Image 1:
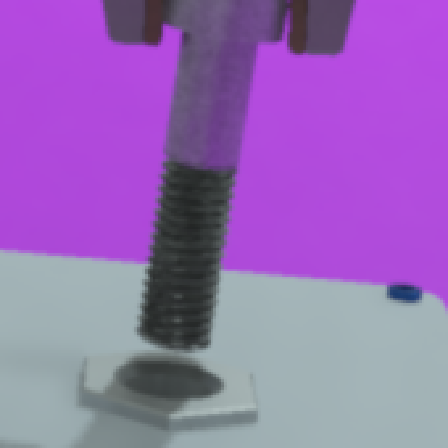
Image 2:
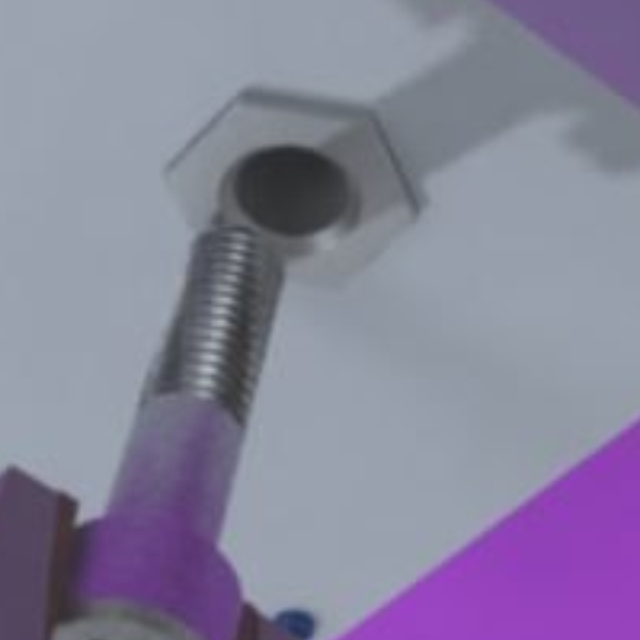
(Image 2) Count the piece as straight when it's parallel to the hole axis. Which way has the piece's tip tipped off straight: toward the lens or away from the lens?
Away from the lens, by 3°.
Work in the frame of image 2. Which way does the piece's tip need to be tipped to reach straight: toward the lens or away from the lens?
Toward the lens, by 3°.
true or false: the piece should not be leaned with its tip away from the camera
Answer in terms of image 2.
true
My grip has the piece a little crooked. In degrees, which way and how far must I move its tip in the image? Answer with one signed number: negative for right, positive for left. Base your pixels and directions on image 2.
4°
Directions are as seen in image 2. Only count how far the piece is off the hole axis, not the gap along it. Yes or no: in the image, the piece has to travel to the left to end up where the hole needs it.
No
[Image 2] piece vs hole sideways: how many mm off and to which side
4 mm, left
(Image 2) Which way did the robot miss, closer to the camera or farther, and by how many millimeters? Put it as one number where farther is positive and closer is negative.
+6 mm
